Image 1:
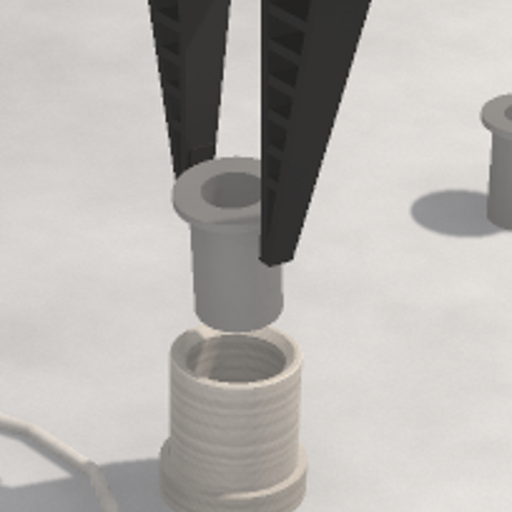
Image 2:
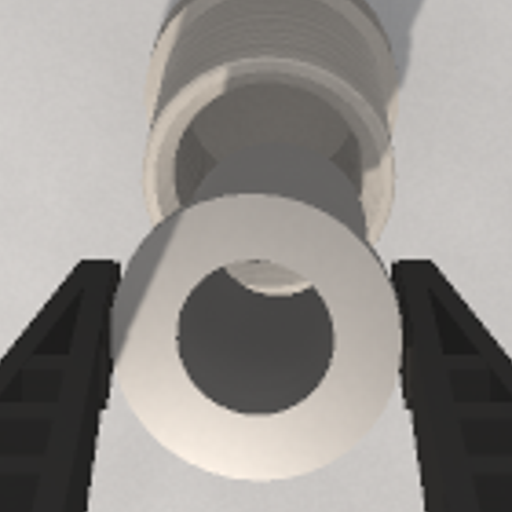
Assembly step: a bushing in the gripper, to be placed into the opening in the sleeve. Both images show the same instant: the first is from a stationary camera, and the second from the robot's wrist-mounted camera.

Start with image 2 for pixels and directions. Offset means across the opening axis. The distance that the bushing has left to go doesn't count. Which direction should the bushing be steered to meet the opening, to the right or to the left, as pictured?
It should be steered to the left.

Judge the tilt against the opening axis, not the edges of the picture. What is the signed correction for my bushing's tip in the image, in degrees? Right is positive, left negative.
-3°

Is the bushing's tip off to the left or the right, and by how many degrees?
The right, 3°

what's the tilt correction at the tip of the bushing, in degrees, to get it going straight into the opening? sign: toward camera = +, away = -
+6°

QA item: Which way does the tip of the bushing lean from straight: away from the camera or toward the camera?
The tip leans 6° away from the camera.

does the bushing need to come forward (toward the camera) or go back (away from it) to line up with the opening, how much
forward, 1.2 mm

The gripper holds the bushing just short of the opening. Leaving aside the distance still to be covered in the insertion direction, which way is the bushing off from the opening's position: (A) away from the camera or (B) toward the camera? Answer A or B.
A

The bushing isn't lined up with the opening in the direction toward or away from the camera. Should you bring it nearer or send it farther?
Nearer
